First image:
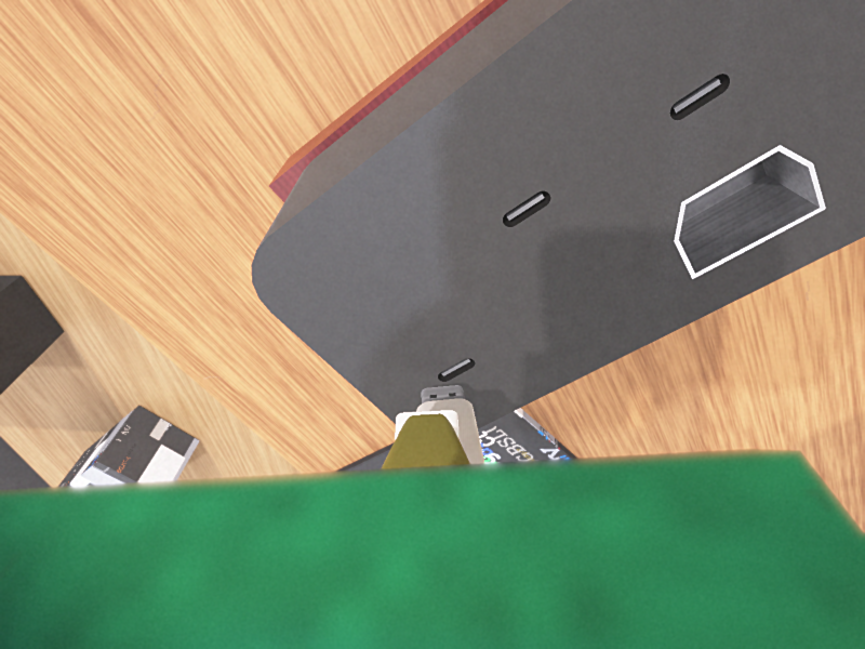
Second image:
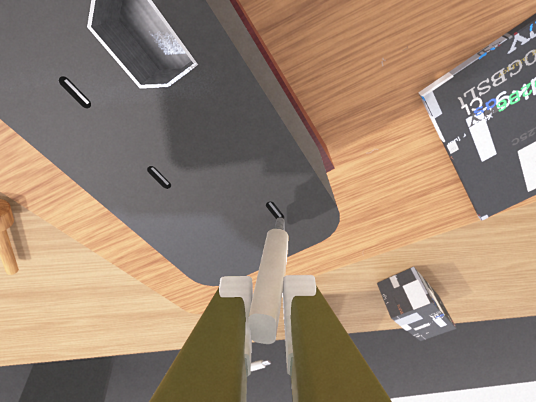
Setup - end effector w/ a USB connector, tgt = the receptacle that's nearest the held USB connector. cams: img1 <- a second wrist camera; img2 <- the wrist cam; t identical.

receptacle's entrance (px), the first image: (456, 370)
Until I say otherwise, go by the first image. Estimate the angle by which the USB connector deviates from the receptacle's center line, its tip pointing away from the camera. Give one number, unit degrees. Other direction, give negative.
9
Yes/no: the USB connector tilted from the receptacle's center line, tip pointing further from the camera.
yes
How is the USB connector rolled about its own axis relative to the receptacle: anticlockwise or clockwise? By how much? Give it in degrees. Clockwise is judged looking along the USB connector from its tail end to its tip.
clockwise, 32°
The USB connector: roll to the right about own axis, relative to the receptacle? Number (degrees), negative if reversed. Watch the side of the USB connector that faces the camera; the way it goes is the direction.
32
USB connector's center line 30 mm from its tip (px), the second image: (266, 307)
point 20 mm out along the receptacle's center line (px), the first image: (462, 447)
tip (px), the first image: (442, 391)
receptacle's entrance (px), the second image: (275, 211)
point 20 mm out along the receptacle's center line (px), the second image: (277, 257)
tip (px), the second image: (280, 227)
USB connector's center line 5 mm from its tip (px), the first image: (443, 406)
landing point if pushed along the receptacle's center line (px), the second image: (279, 219)
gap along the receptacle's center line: 4.3 mm
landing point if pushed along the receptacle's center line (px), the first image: (441, 376)
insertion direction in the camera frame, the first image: [-0.02, -0.58, 0.81]
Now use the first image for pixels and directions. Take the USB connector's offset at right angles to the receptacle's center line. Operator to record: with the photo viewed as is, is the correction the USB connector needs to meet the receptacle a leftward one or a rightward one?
Rightward
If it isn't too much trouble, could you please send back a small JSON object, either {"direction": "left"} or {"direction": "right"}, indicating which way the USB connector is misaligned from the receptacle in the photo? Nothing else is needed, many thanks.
{"direction": "left"}
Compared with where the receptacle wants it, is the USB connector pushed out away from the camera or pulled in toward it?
Pushed out
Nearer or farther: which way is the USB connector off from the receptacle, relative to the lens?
Farther
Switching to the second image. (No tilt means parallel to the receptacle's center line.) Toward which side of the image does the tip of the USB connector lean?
Right
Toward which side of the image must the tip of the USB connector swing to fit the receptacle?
Left
